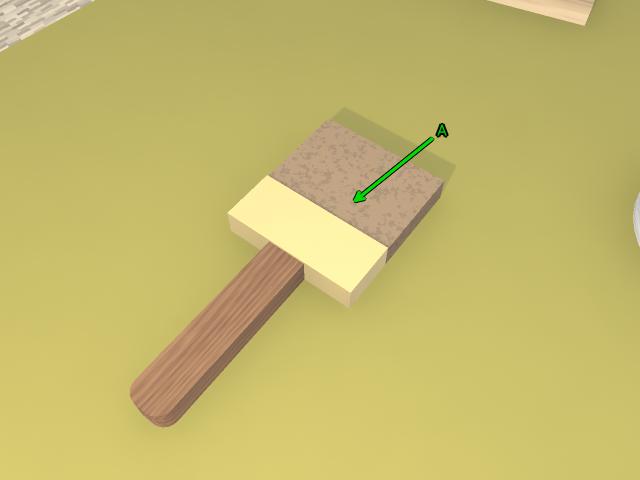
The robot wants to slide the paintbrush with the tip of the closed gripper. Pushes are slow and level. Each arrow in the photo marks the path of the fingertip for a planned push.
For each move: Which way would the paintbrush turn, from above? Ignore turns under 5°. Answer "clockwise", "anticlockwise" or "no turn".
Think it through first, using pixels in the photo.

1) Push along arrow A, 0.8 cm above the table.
Center of mass: (304, 241)
Path: (431, 138) to (355, 200)
Looking along the push, its line passes 0.1 cm left of the center of mass.
That leaves almost no lever to turn it.
Answer: no turn
